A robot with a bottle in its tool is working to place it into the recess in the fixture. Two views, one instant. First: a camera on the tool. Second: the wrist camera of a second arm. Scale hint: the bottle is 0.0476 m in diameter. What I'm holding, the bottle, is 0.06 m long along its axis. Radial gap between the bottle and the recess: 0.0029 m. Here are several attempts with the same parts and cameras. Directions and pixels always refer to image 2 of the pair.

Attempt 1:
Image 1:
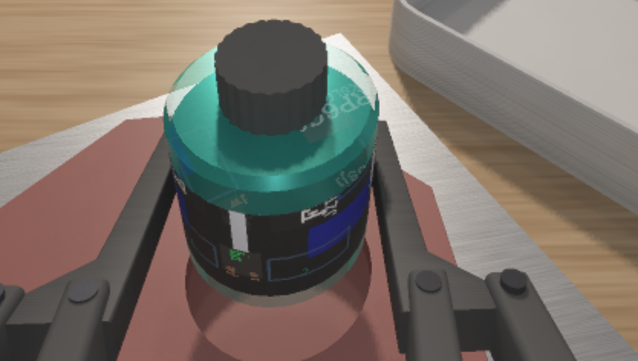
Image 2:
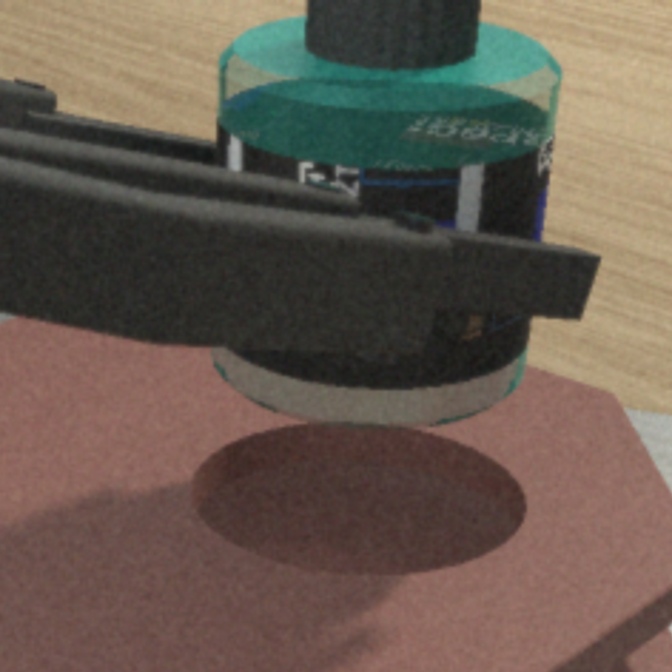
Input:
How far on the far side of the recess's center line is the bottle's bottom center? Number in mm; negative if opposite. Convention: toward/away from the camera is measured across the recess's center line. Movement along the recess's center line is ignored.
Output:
0.0
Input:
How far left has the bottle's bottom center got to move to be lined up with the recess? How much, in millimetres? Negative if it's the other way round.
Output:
0.0
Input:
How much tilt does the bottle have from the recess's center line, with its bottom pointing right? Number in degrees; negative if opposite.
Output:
0
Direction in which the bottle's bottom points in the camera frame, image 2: [-0.01, 0.84, 0.55]

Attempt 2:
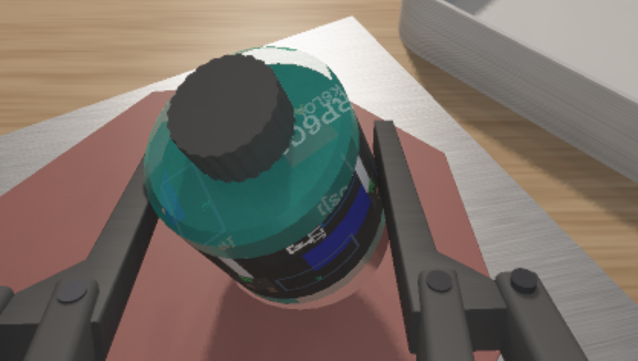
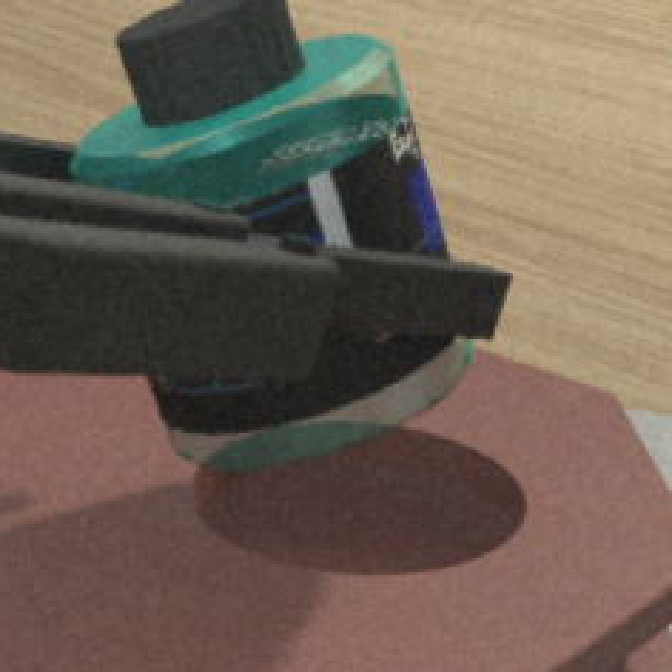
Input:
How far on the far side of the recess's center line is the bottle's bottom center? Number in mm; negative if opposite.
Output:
-6.6
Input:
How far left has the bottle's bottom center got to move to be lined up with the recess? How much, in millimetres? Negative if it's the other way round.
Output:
-6.1
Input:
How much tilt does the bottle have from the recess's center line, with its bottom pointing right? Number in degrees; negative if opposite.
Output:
20
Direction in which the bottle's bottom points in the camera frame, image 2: [0.33, 0.83, 0.45]

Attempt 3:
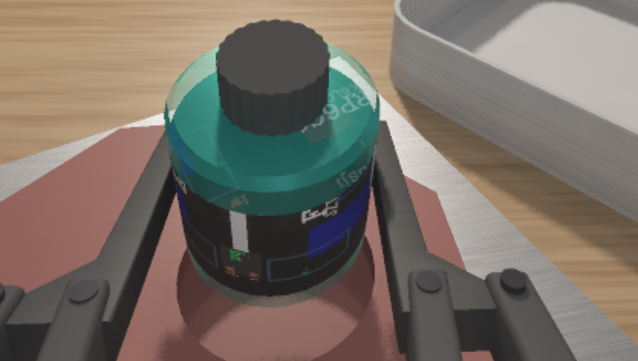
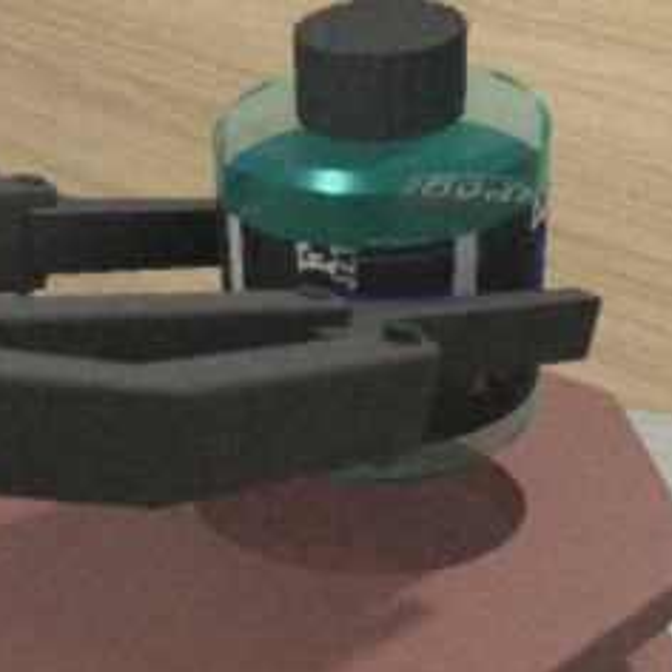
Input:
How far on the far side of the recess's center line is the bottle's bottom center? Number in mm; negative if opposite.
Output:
3.2
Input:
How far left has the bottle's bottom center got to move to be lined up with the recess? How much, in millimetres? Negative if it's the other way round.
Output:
2.8
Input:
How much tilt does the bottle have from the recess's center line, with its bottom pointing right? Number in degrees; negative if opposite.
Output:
4
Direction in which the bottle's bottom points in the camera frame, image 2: [0.08, 0.79, 0.61]

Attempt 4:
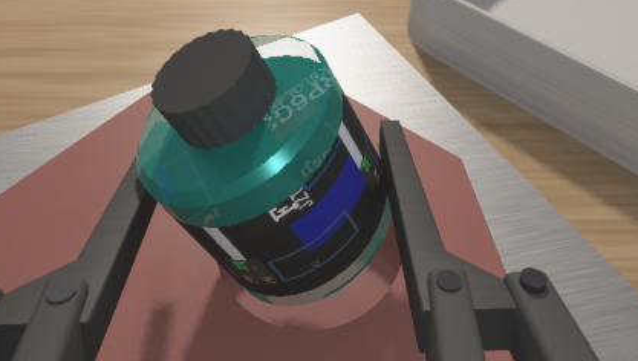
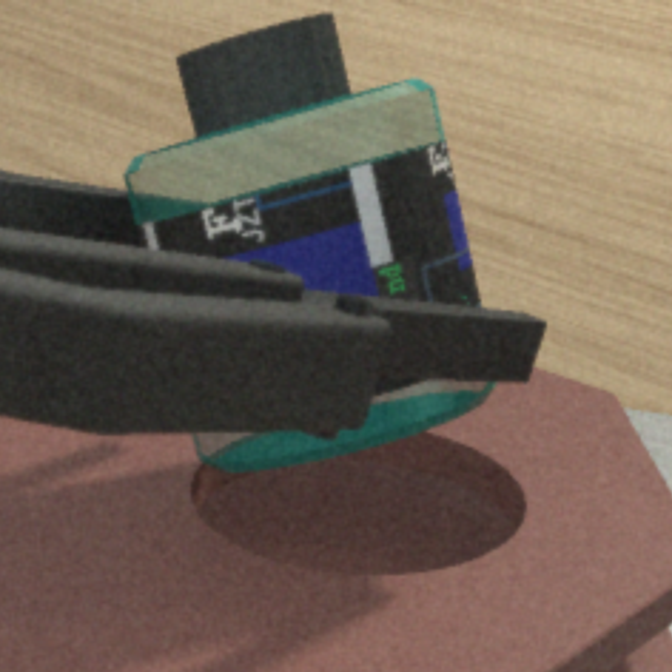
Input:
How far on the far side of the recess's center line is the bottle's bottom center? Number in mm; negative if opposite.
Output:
-2.1
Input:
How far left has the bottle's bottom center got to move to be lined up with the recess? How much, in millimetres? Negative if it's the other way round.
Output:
-2.1
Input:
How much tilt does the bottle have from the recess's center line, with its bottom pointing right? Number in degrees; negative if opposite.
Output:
17
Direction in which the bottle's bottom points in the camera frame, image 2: [0.26, 0.93, 0.26]

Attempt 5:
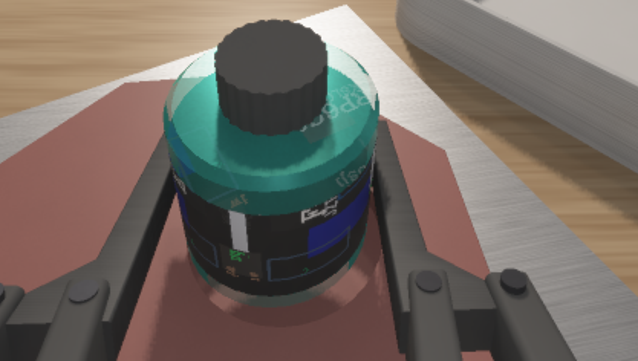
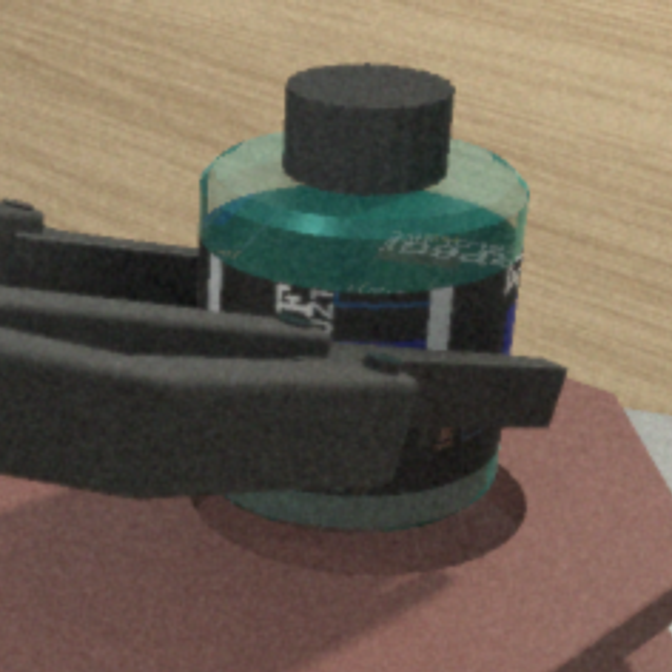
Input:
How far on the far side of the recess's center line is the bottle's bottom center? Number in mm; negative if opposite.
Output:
0.7
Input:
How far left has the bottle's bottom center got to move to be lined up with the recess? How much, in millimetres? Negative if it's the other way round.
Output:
-2.4
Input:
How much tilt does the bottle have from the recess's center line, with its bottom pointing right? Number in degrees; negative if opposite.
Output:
0
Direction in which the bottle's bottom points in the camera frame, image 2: [-0.01, 0.84, 0.55]

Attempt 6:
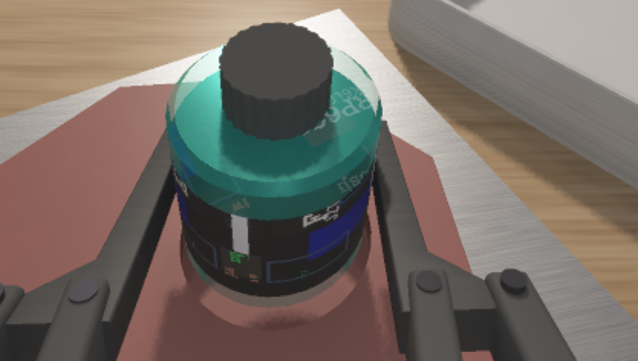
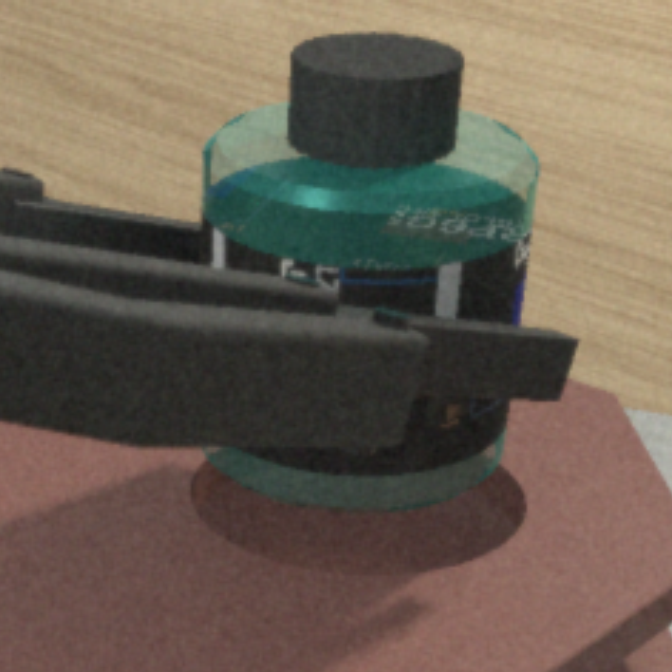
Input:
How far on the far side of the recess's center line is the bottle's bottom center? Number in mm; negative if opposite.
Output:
-1.7
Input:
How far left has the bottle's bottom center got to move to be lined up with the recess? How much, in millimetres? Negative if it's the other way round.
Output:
-1.9
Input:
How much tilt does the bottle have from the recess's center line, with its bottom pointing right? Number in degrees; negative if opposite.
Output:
0
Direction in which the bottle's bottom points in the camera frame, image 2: [-0.01, 0.83, 0.56]
